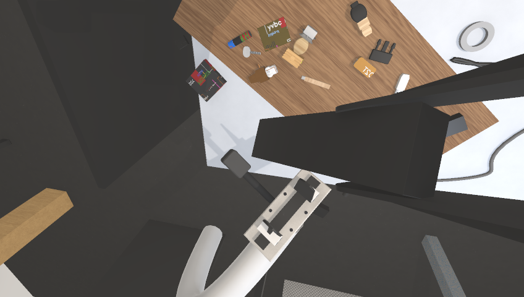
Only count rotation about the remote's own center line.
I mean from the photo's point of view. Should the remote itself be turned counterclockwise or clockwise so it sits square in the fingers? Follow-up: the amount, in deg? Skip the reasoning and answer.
Counterclockwise, 12°

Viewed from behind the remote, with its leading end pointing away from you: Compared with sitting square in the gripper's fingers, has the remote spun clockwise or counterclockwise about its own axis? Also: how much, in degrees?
Clockwise, 12°

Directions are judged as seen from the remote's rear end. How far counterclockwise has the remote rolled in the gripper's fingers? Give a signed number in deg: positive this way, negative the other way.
-12
